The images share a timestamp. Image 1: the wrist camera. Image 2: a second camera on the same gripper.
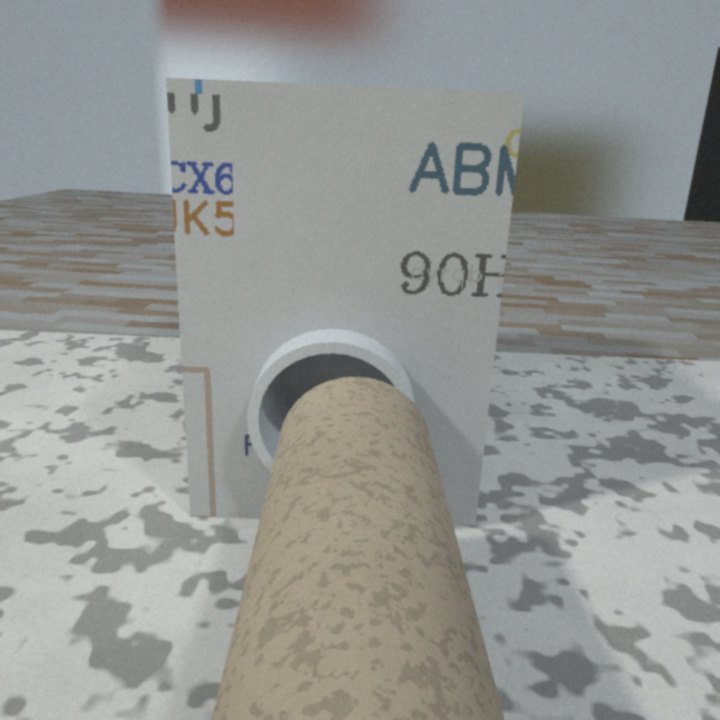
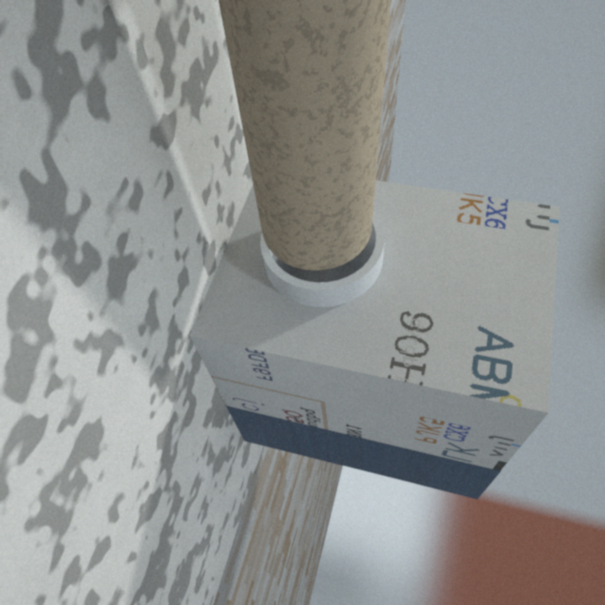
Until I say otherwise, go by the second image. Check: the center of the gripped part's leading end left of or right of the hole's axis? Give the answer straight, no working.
left
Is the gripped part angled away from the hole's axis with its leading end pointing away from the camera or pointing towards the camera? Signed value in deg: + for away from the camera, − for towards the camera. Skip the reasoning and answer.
+1
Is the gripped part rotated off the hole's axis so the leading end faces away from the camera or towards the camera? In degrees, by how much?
away, 1°
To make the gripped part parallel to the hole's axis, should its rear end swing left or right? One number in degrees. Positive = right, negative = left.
-1
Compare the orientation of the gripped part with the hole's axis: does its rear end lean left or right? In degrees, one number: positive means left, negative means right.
-1
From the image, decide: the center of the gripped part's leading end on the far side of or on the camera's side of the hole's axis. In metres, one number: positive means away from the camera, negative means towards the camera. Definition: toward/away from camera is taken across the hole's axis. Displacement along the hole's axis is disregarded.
-0.005
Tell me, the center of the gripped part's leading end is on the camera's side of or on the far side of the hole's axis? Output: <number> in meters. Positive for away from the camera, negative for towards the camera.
-0.005
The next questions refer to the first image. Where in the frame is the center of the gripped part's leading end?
(354, 447)
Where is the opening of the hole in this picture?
(331, 422)
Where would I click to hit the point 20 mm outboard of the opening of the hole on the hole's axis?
(327, 467)
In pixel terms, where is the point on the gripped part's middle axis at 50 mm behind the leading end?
(356, 617)
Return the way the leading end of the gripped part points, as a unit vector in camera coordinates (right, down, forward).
[-0.01, -0.31, 0.95]
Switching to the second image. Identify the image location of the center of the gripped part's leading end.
(316, 224)
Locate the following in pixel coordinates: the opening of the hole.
(322, 237)
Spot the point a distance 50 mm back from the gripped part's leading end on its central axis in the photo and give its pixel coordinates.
(308, 65)
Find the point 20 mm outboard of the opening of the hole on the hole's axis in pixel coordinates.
(318, 191)
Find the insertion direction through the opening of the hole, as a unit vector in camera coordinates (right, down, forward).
[0.08, 0.52, 0.85]
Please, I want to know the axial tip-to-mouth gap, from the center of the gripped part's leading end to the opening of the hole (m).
0.012 m
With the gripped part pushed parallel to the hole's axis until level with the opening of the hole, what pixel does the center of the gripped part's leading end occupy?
(319, 251)
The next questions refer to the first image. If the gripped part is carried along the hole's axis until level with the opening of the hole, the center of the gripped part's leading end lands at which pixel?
(355, 421)
